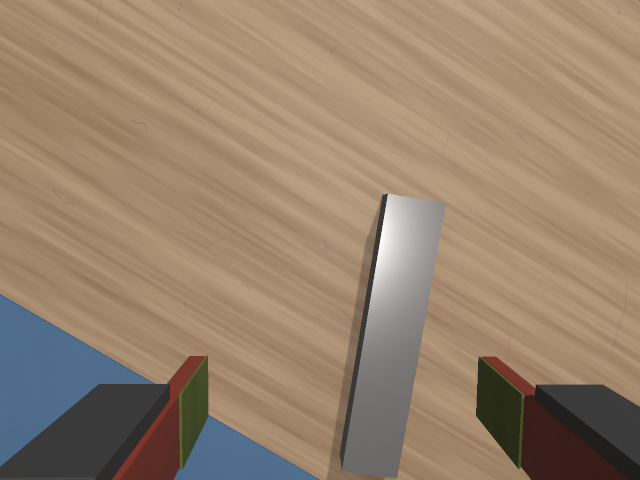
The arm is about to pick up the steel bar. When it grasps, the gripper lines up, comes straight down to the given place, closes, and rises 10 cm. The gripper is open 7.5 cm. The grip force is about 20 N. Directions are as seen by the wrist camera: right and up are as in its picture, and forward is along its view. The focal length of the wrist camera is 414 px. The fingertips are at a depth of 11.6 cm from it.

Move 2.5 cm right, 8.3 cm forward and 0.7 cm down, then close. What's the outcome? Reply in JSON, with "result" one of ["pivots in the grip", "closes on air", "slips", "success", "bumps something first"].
{"result": "success"}
